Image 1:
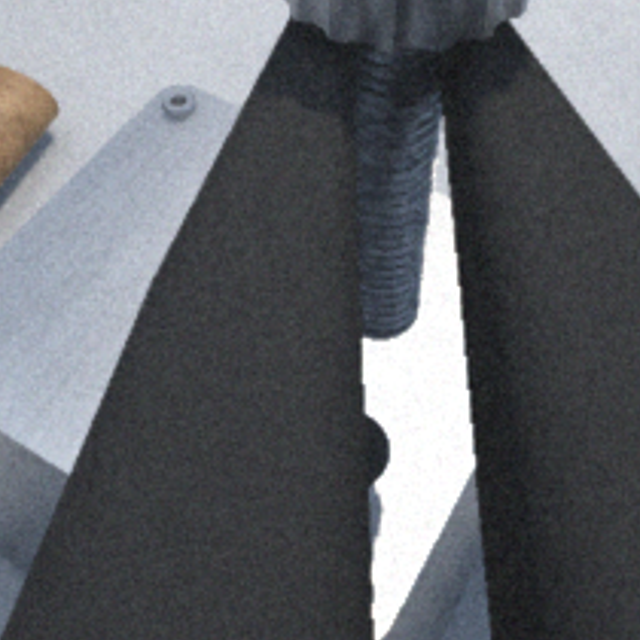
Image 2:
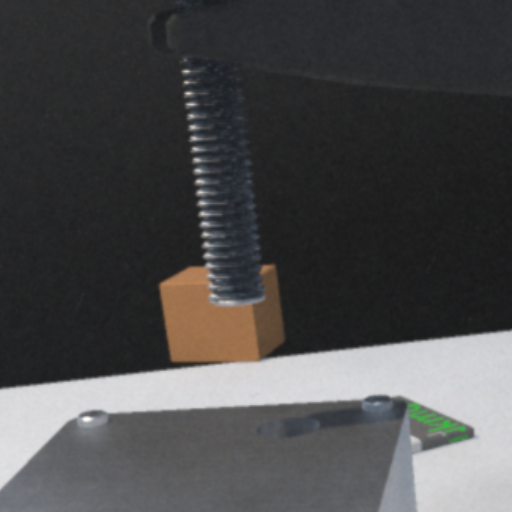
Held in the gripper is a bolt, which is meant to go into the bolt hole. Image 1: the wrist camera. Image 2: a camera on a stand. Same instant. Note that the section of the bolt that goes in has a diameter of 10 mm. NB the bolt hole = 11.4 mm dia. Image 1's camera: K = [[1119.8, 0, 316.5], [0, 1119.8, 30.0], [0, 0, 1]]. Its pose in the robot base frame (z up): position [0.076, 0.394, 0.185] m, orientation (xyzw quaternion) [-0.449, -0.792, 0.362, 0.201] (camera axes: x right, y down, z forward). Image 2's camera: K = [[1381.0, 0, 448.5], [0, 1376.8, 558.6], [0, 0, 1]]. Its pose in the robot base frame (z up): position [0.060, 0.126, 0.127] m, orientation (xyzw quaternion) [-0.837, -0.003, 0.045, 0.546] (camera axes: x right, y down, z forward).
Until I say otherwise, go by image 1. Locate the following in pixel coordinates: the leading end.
(378, 306)
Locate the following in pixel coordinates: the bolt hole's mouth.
(346, 449)
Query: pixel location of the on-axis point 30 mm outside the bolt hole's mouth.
(349, 309)
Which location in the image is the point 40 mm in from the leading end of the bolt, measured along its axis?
(394, 59)
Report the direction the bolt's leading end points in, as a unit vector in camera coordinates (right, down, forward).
[0.00, 0.74, 0.68]
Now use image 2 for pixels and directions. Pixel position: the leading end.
(237, 300)
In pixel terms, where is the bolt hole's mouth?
(288, 427)
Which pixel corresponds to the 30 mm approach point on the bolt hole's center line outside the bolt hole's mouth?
(267, 260)
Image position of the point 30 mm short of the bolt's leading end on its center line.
(217, 119)
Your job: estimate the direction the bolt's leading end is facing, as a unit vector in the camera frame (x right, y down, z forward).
[0.05, 0.92, 0.38]
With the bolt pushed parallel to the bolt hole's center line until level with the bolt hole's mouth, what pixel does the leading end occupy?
(255, 428)
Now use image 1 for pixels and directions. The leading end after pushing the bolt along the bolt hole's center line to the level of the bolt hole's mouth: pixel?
(372, 412)
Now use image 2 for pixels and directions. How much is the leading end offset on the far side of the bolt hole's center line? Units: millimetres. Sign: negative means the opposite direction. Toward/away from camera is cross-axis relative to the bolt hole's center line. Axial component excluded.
1.7
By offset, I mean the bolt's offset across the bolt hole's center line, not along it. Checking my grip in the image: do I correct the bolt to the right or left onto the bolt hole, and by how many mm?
Right, 5.9 mm
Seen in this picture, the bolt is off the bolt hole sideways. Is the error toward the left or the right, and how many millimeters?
Toward the left, 5.9 mm
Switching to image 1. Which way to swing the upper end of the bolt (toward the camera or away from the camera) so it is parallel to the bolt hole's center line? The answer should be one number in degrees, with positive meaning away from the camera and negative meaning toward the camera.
1
